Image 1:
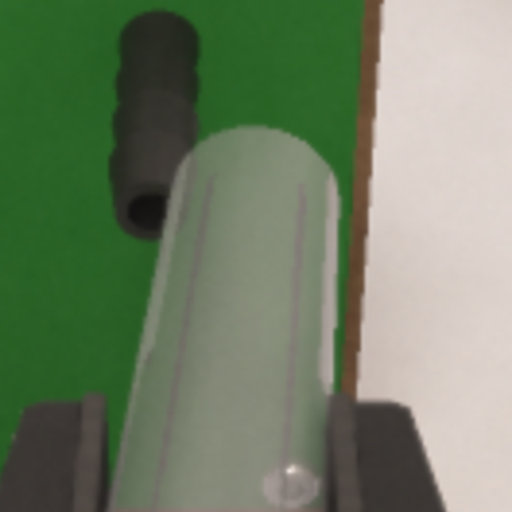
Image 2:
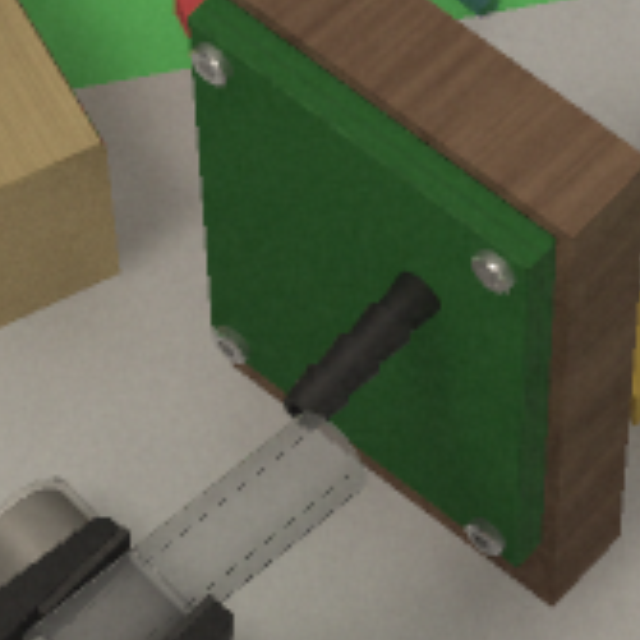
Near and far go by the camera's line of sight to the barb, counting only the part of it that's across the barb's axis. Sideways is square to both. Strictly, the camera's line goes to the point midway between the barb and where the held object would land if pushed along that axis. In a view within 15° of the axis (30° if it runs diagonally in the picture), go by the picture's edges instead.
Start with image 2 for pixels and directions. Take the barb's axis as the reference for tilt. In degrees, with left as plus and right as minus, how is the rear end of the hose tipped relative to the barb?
+6.3°

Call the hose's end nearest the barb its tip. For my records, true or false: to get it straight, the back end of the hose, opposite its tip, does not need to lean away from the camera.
False

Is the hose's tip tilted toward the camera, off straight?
No.

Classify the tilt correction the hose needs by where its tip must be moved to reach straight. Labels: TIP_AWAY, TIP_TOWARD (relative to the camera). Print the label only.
TIP_TOWARD

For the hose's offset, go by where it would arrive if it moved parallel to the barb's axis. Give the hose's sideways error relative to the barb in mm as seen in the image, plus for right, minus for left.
+7.1 mm

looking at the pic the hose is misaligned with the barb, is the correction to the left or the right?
to the left

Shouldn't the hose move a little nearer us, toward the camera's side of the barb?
No
